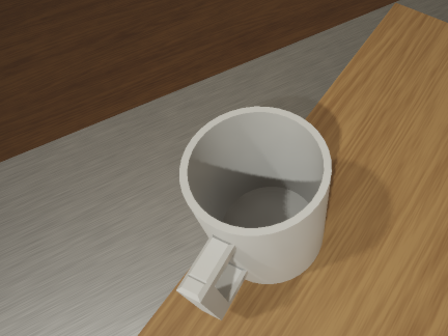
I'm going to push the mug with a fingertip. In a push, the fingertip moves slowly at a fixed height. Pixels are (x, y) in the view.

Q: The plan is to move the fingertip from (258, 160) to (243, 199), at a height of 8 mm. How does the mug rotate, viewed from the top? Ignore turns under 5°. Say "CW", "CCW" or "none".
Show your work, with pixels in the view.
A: In the view, it goes mostly down.
The center of mass is at (259, 217). Projected to the push's height, it's at (264, 235).
The push's line passes left of the center of mass.
Pushing down, left of the center of mass, turns it counterclockwise.
Answer: CCW
